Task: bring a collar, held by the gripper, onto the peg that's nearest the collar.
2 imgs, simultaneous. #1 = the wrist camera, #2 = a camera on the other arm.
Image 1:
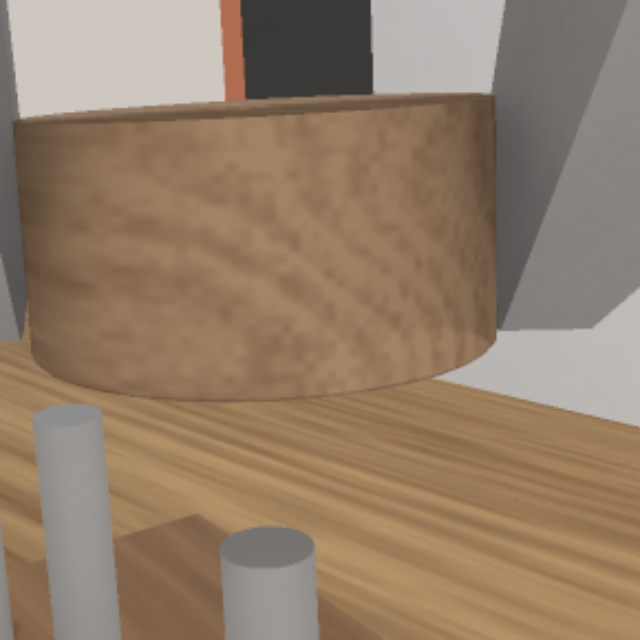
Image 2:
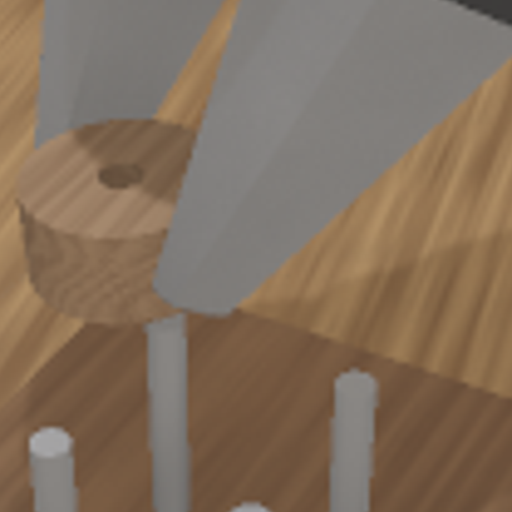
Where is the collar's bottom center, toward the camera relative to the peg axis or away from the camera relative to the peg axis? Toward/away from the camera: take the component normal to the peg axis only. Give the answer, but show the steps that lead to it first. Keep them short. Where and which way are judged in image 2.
Image 2: bottom at [129, 262], peg at [165, 319]
Image 1: bottom at [261, 337], peg at [267, 546]
Let g be the gap along the axis, d the offset away from image 2's camera, and s the offset to the right in image 2
s ≈ -6.0 mm
In image 2 it looks 10.1 mm out along the axis: 0.8 g + 0.61 d + 0.01 s = 10.1
In image 1 it looks 0.5 mm across the axis (right is positive): 0.9 d - 0.44 s = 0.5
Solving: g = 14.5 mm, d = -2.4 mm
Answer: toward

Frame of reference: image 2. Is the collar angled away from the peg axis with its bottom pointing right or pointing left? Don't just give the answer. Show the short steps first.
Bottom at [129, 262]
10 mm back along its center line: [125, 214]
If it were straight, that would be at [127, 214]
The difference has a component of 2.2 px left
At about 5.82 px/mm, that's 2.2 / 5.82 = 0.4 mm
Its tail end leans asin(0.4 / 10) = 2° that way, so its bottom points right
Answer: right
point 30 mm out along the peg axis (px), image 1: [245, 150]
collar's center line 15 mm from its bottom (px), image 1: [253, 144]
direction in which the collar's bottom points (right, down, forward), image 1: [0.05, 0.98, 0.19]
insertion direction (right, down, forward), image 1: [0.06, 0.97, 0.22]
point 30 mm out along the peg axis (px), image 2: [161, 178]
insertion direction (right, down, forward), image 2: [0.04, 0.75, 0.66]
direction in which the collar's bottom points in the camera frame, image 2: [0.08, 0.74, 0.67]
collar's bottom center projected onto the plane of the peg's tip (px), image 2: [132, 329]
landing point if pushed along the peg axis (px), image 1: [271, 510]
